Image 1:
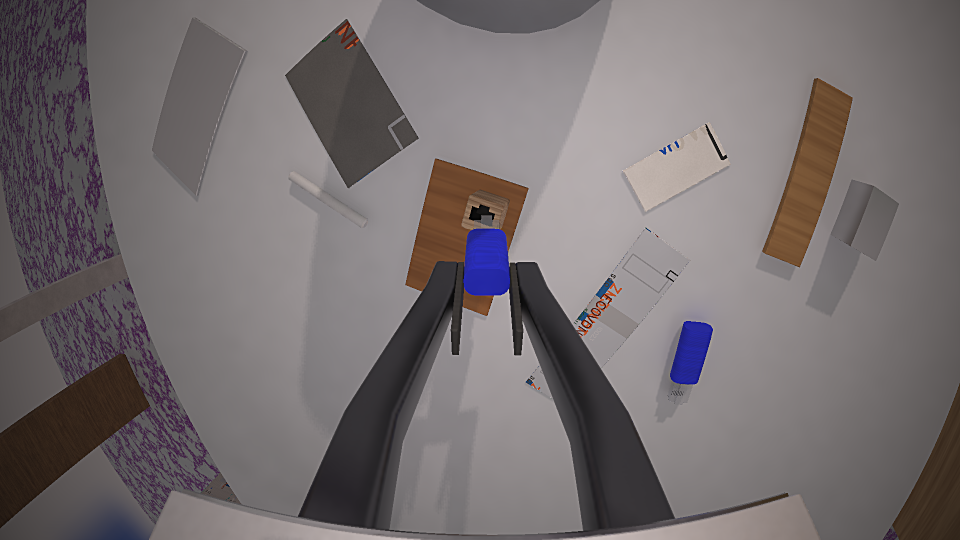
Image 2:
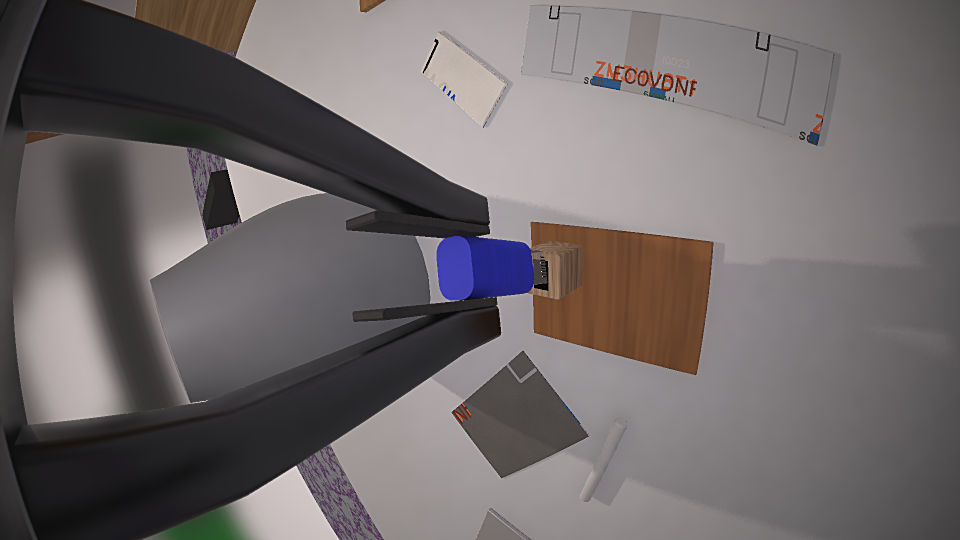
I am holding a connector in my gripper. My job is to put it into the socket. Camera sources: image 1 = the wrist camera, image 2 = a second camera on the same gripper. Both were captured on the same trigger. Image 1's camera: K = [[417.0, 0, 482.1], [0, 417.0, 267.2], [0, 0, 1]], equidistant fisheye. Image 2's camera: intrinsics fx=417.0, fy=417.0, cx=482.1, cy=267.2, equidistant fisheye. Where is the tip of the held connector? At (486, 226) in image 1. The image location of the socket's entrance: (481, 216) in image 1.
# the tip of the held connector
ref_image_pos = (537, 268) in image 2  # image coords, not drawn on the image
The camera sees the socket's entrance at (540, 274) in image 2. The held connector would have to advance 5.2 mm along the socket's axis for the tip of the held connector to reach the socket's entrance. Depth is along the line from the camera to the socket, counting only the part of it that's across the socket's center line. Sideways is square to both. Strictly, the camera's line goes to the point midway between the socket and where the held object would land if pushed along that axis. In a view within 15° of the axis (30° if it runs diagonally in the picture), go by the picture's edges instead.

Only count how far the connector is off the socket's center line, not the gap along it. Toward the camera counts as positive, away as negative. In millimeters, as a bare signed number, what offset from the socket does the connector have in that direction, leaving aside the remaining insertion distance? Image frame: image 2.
4
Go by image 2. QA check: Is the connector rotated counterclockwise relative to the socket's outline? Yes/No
Yes
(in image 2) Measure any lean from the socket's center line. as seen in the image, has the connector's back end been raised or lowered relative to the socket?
it's been raised.
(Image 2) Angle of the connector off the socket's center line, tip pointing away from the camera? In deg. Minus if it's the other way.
13.8
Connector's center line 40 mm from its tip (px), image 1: (486, 269)
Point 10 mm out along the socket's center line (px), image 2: (525, 282)
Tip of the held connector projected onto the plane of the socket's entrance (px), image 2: (545, 264)
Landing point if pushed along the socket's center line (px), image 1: (489, 223)
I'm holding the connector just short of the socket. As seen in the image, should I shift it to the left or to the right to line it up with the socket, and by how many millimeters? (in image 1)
To the left, 4 mm
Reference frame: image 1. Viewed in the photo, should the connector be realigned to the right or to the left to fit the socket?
Left
